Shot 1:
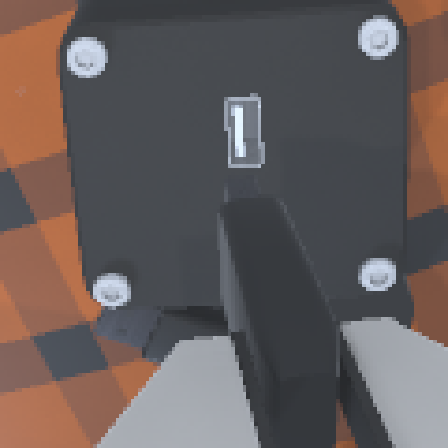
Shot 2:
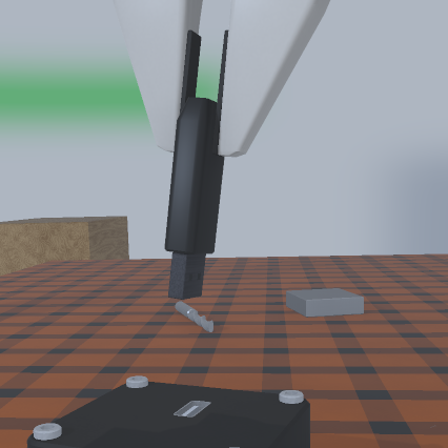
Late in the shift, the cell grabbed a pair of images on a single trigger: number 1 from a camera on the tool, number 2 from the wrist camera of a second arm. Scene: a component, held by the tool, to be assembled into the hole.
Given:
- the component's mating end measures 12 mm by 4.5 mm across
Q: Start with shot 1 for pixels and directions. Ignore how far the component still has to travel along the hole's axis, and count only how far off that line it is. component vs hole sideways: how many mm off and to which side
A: 1.4 mm, left

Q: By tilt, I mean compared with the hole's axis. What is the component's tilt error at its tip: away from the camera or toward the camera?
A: The tip is off by 4° away from the camera.

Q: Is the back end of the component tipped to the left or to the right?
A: right
